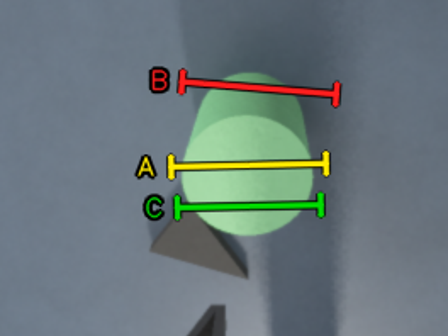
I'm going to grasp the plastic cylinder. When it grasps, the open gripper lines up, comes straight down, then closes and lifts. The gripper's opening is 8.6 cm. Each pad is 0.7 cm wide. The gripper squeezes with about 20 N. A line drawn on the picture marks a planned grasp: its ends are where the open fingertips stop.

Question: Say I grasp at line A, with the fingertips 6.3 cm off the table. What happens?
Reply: It's held firmly, and lifts cleanly.
